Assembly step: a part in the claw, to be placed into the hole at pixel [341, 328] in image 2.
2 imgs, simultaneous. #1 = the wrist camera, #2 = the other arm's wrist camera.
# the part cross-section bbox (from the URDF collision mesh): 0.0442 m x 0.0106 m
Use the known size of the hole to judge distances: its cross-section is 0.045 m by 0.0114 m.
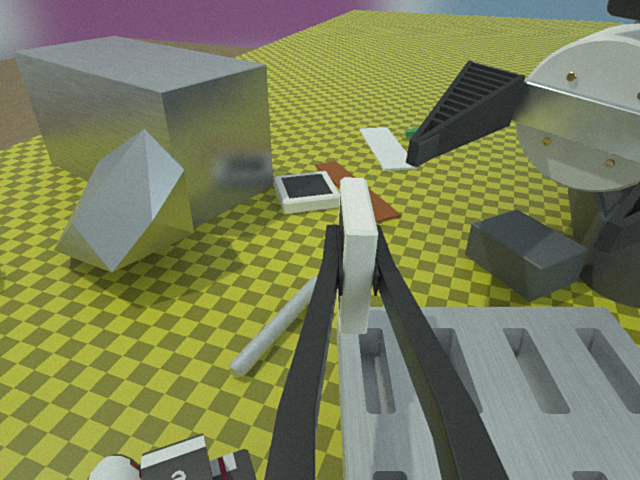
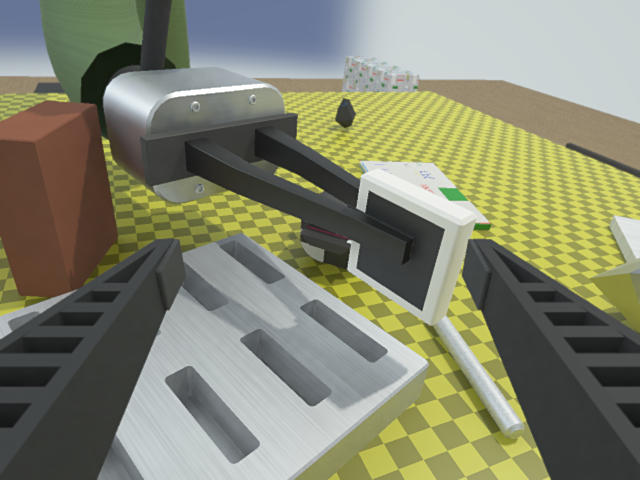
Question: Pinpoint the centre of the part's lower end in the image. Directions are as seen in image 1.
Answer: [349, 299]
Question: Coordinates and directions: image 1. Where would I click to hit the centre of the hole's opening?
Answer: [375, 366]
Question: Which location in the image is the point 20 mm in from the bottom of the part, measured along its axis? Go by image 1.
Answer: [352, 259]
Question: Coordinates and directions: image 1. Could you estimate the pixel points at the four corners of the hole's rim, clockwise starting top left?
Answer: [357, 327], [382, 327], [396, 413], [366, 413]
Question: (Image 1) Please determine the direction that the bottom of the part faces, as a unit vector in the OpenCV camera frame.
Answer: [-0.03, 0.86, 0.51]
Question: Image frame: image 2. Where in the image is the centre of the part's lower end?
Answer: [393, 293]
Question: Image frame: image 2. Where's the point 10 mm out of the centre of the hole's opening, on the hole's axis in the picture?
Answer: [344, 310]
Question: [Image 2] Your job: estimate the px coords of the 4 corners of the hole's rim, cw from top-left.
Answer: [298, 307], [316, 298], [389, 351], [372, 364]
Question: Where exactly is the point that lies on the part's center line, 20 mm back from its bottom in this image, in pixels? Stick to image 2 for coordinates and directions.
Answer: [402, 252]
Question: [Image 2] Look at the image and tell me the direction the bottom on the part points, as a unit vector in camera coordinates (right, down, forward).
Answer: [-0.09, 0.84, 0.54]
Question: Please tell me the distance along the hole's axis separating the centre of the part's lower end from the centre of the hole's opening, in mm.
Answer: 23.7
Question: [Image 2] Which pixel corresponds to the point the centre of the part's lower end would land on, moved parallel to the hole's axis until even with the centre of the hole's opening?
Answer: [384, 336]
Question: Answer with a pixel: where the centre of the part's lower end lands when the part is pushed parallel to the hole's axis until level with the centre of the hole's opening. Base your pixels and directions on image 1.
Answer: [347, 339]
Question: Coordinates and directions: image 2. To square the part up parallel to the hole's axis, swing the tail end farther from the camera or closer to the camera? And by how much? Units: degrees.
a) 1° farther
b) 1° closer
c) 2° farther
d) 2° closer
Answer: c
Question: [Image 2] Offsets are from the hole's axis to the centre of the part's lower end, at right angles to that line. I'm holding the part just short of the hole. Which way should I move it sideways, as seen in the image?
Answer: Left.
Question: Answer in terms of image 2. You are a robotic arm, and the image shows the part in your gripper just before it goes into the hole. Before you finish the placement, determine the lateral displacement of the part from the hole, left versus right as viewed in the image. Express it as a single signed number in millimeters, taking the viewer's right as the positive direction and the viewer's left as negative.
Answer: +18.8 mm
